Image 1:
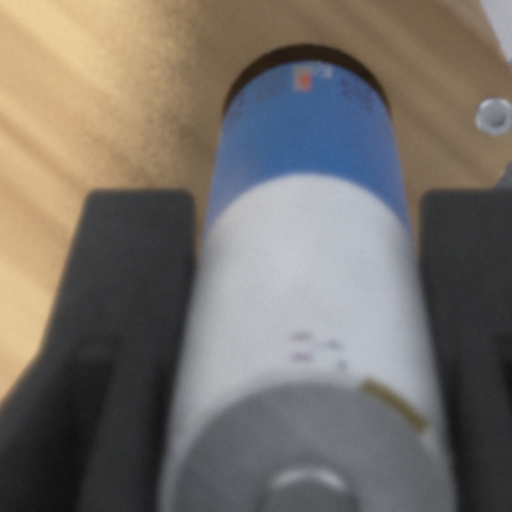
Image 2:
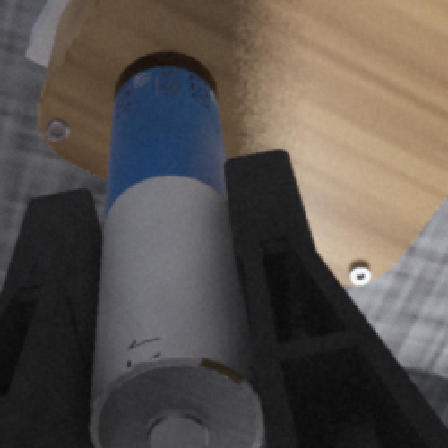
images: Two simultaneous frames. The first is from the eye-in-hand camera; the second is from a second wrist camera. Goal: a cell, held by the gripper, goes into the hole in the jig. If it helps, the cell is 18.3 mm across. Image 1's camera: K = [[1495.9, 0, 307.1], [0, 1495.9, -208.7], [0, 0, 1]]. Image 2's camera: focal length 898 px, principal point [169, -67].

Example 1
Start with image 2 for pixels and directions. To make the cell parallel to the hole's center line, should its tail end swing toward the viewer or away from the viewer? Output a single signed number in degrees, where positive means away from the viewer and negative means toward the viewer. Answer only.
0
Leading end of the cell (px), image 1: [307, 146]
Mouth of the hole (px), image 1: [306, 128]
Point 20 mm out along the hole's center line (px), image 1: [306, 197]
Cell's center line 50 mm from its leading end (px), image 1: [307, 387]
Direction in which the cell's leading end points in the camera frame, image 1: [0.00, -0.11, 0.99]
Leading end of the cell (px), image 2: [165, 113]
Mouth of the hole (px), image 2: [165, 98]
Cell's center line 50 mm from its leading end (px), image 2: [173, 324]
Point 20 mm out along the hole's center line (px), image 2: [168, 160]
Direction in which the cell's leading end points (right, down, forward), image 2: [-0.02, -0.31, 0.95]
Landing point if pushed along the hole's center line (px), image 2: [165, 98]
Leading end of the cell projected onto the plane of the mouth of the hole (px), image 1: [307, 129]
